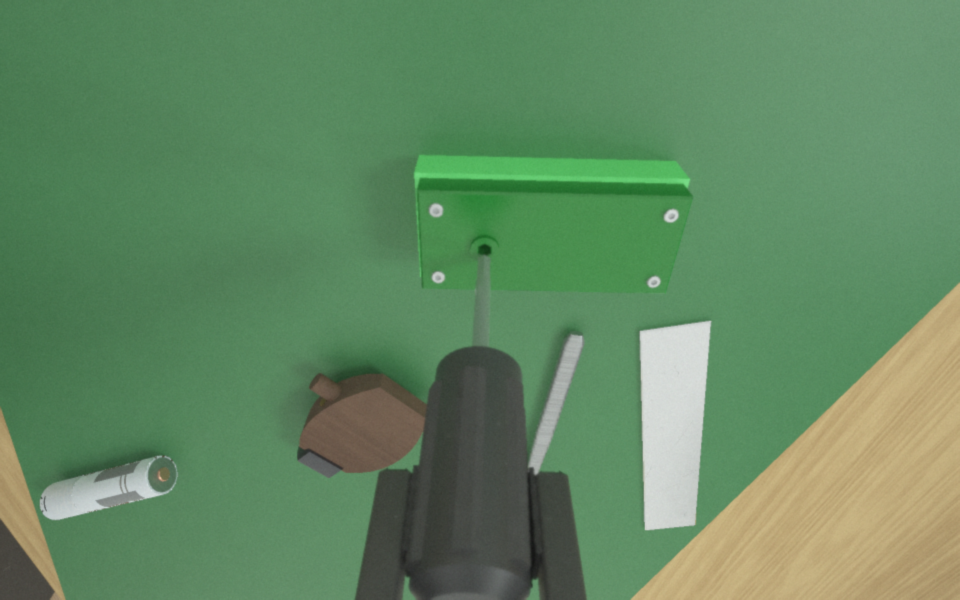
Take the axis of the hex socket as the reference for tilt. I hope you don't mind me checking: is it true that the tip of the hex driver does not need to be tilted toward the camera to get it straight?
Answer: Yes
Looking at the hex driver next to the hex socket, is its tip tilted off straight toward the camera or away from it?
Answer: Its tip is tilted off toward the camera.
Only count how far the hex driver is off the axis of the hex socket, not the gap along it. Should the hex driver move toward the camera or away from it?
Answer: toward
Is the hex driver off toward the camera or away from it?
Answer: away
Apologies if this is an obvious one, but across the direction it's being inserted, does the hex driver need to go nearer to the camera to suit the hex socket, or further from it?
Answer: nearer
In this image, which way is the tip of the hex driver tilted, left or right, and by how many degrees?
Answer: Right, 1.6 degrees
